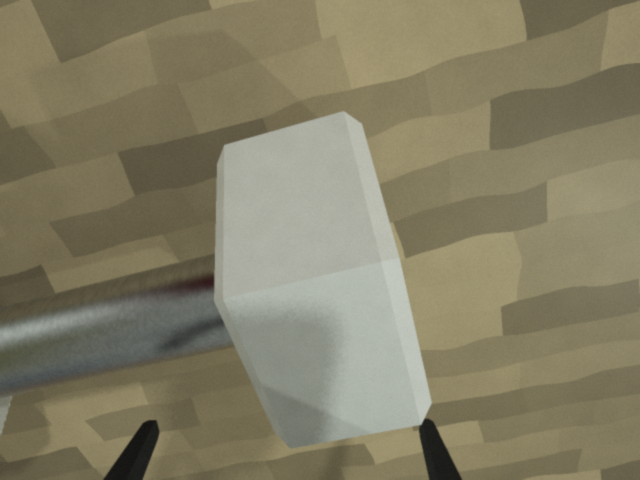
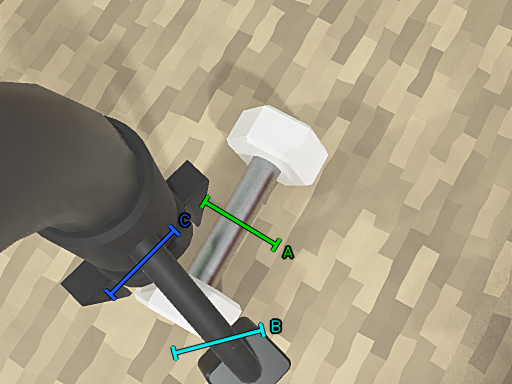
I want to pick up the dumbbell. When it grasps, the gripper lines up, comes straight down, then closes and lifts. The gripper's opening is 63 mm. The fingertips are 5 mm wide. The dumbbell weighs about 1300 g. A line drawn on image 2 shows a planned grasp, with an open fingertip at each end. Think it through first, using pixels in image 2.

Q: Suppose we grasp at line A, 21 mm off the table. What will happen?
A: Open fingertips: (204, 201) and (276, 244)
Way in: clear.
The fingers overlap it by 23 mm from their tips.
Width at the pads: 24 mm
Once gripped, the pads press on it head-on.
Weight: about 1300 g
Center of mass: (233, 222), 4 mm horizontally from the middle of where it's gripped
The pads can hold that.
Answer: It's held firmly, and lifts cleanly.
